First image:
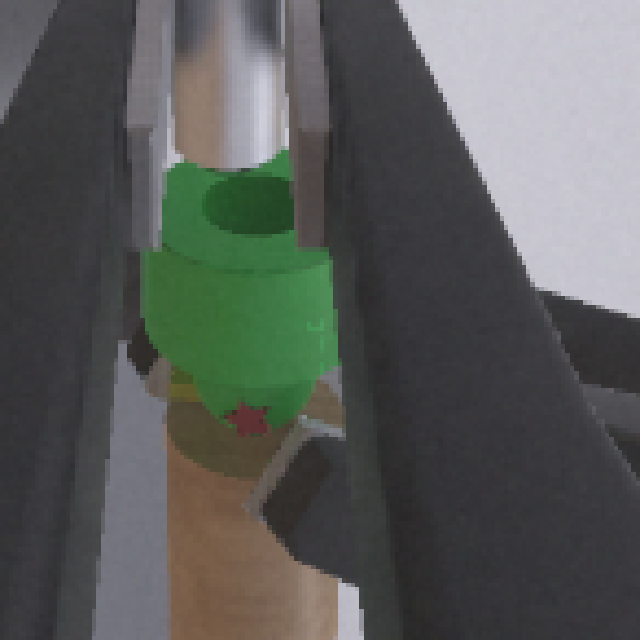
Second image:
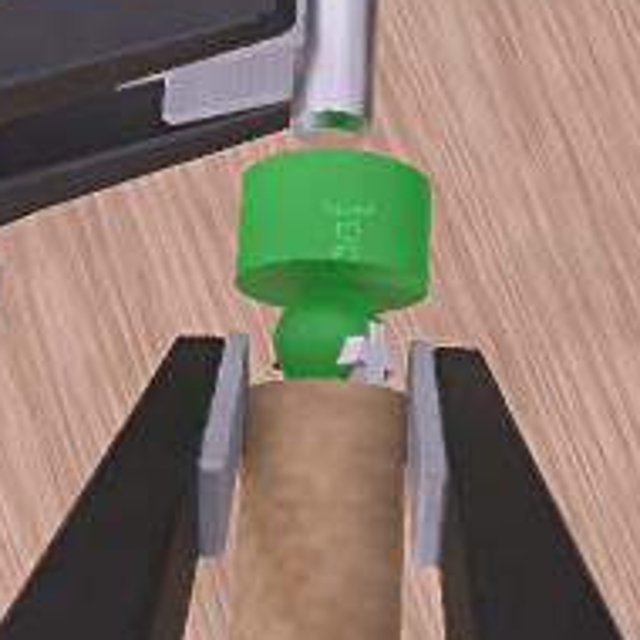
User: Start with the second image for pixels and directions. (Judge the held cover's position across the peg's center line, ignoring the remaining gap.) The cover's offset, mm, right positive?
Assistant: 1 mm
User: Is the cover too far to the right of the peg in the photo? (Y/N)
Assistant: Y
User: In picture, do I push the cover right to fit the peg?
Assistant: No
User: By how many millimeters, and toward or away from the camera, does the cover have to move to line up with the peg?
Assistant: 3 mm away from the camera.
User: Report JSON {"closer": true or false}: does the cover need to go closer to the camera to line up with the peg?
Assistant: {"closer": false}
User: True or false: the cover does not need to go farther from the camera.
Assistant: False
